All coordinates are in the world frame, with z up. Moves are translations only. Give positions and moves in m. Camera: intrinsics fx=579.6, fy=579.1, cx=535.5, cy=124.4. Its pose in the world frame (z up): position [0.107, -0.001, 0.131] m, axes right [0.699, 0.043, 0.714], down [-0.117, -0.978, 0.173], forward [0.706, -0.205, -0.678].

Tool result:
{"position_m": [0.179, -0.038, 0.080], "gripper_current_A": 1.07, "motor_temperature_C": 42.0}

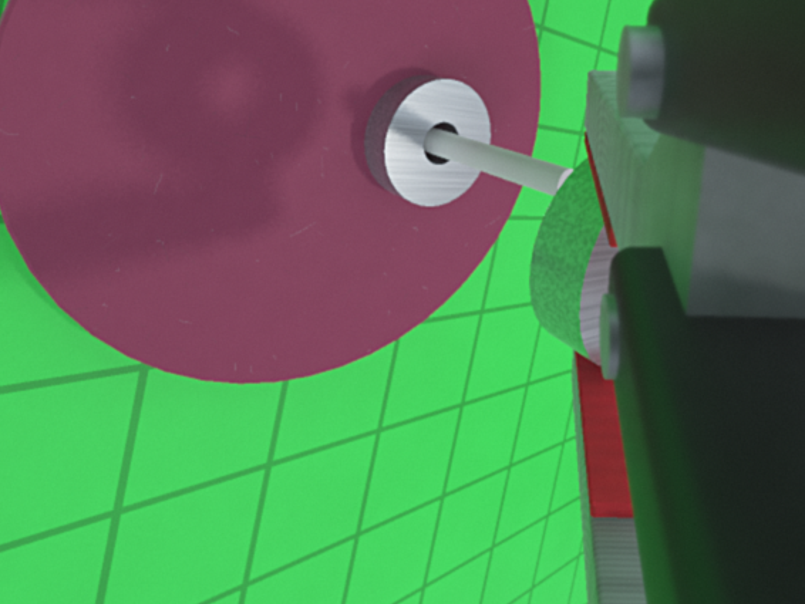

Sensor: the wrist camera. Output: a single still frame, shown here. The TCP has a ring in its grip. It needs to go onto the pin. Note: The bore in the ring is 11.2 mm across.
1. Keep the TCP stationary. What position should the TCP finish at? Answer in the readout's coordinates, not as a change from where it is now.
[0.179, -0.038, 0.080]
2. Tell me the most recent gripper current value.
1.07 A
